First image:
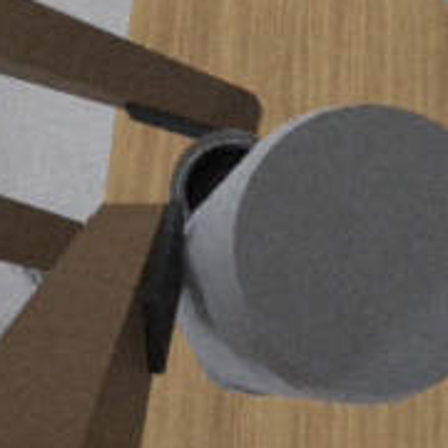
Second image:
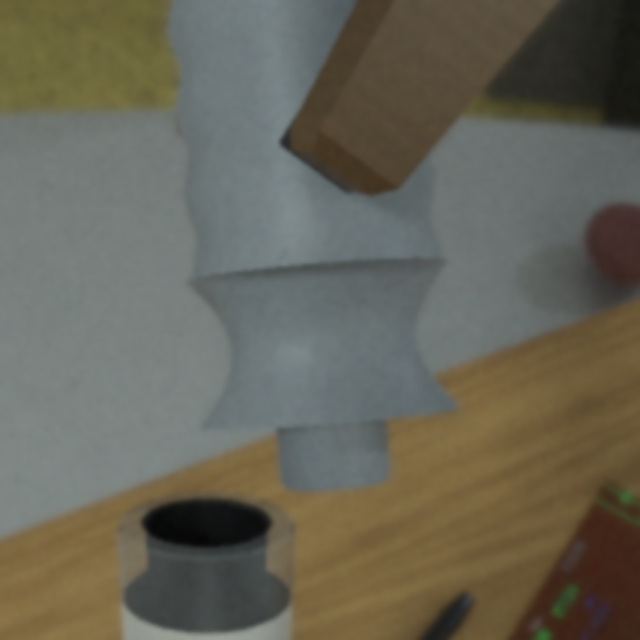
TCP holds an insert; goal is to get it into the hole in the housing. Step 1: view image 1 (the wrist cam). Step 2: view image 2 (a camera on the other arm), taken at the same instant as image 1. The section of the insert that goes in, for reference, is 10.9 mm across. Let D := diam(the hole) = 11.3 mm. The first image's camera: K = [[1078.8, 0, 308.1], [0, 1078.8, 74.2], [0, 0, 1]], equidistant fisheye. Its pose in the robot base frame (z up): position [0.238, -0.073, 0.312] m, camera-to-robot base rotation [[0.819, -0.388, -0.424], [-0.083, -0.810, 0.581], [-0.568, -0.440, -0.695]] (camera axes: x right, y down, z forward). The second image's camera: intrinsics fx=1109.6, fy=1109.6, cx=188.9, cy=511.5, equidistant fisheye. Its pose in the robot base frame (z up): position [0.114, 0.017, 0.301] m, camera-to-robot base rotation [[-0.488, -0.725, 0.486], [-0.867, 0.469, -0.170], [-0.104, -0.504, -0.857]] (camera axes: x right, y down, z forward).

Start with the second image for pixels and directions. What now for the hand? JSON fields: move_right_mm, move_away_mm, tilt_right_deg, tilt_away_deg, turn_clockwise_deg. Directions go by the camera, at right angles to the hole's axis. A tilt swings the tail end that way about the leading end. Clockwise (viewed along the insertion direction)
{"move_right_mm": -12.2, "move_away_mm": -7.4, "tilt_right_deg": 6, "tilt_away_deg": -12, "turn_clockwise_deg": 0}
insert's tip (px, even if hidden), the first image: (248, 294)
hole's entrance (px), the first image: (229, 189)
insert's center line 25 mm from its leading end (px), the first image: (289, 280)
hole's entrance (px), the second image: (206, 521)
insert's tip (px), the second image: (335, 482)
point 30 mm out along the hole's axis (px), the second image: (205, 194)
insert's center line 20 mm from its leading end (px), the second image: (318, 278)
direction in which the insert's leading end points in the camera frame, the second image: [0.09, 0.98, 0.15]
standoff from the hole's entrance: 1.4 mm
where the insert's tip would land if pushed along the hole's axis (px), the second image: (335, 495)
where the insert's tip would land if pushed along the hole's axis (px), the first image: (249, 295)
